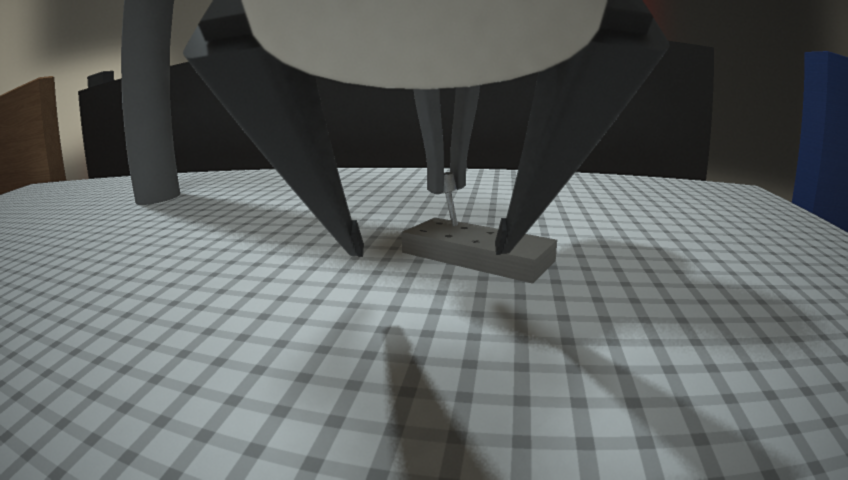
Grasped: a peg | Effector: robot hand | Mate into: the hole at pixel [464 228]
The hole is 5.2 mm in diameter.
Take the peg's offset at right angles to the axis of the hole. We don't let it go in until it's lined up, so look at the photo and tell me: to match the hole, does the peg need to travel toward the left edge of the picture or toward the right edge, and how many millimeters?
Toward the right edge, 6 mm

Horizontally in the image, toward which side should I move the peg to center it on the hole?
The right.

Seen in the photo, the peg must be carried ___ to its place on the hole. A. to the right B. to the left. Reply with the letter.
A

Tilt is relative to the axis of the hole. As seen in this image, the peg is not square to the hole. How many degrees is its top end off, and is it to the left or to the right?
11.2 degrees, to the left

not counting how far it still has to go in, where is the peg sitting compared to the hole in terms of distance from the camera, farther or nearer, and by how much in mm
nearer, 4 mm

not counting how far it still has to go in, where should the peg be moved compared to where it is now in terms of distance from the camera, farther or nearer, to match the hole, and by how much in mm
farther, 4 mm

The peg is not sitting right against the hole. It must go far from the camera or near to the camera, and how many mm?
Far from the camera, by 4 mm.
